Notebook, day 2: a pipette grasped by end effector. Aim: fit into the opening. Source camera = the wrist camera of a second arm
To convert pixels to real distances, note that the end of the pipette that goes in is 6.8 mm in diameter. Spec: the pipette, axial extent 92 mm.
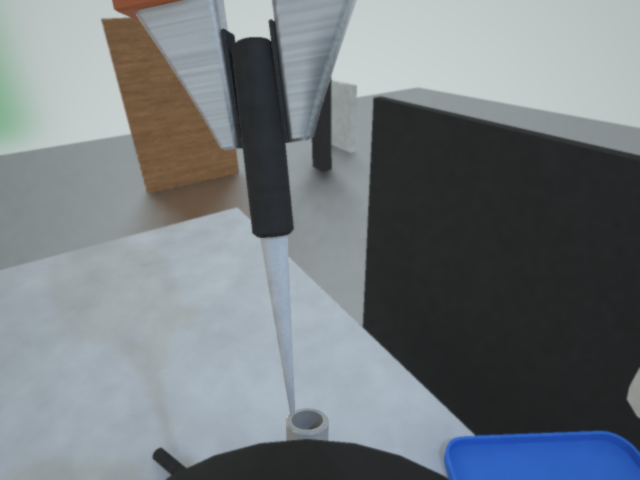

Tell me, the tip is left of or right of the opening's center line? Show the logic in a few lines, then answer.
Tip at (292,413), opening at (307,419)
Gap along the axis ≈ 1.4 mm
Pushed straight in, it lands at (292,418)
Its miss has a component of 14.5 px left
Scale that way ≈ 3.82 px/mm
Offset = 14.5 / 3.82 = 3.8 mm
Answer: Left

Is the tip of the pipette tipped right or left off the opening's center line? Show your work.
Tip at (292,413)
50 mm back along its center line: (272,224)
If it were straight, that would be at (291,223)
The difference has a component of 19.1 px left
At about 4.14 px/mm, that's 19.1 / 4.14 = 4.6 mm
Its back end leans asin(4.6 / 50) = 5° that way, so its tip points right
Answer: Right

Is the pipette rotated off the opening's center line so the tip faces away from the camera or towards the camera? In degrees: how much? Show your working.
If it were straight, the pipette would be seen about 57° from end-on
It's seen about 59° from end-on
Its back end leans 59 - 57 = 2° away from the camera, so its tip points towards the camera
Answer: Towards, 2°
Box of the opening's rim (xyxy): [291, 410, 322, 429]
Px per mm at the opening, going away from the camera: 2.3
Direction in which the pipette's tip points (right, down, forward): [0.09, 0.98, 0.15]
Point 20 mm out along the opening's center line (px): (307,347)
